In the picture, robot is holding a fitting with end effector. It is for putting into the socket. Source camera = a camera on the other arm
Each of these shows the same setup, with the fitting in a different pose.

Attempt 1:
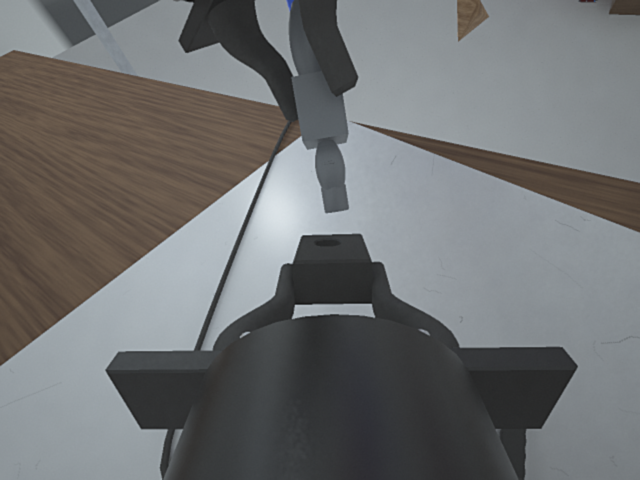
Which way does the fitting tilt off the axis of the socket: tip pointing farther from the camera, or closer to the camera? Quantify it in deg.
8° closer
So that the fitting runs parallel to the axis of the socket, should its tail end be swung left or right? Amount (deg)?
8° right
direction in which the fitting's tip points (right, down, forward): [0.17, 0.98, 0.14]
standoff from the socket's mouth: 1.2 cm

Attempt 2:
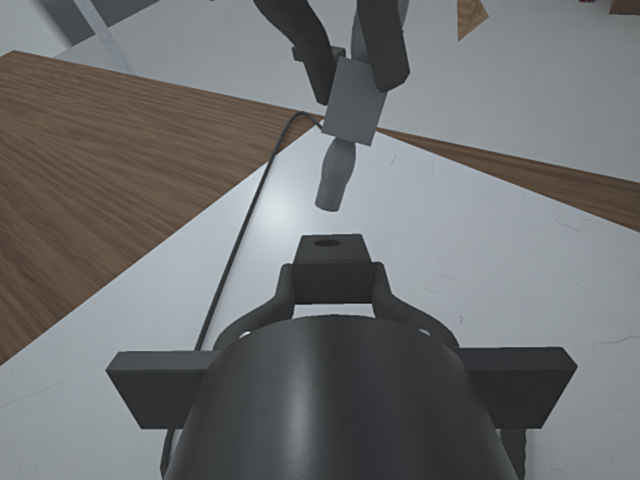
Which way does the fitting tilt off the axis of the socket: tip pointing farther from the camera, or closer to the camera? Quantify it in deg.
9° farther
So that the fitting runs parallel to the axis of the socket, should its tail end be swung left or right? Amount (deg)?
16° left
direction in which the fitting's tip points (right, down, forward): [-0.25, 0.87, 0.42]
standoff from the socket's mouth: 1.4 cm

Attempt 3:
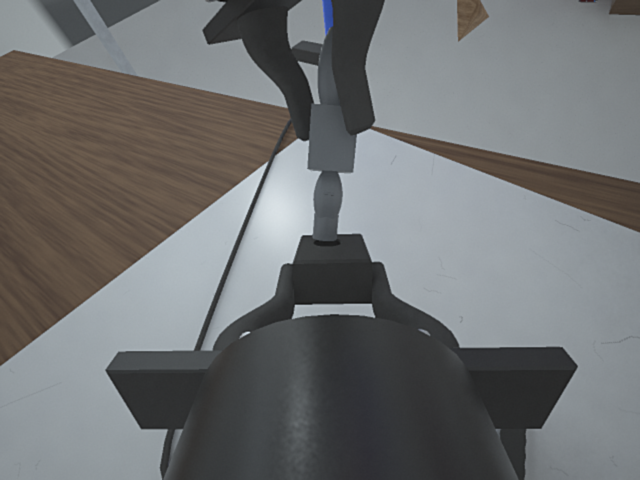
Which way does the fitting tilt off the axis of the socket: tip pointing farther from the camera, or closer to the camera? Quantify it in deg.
6° closer
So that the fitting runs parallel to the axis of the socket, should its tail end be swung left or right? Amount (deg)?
6° left
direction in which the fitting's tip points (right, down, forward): [-0.08, 0.98, 0.19]
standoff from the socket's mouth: 0.1 cm

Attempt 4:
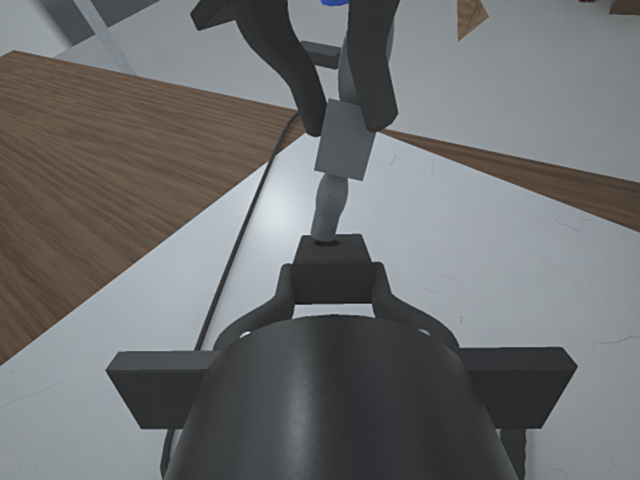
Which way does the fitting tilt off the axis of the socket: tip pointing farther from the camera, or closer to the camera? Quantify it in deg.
9° farther
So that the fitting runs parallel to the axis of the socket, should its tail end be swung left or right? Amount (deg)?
14° left
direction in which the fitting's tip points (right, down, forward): [-0.21, 0.88, 0.42]
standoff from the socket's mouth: 0.3 cm
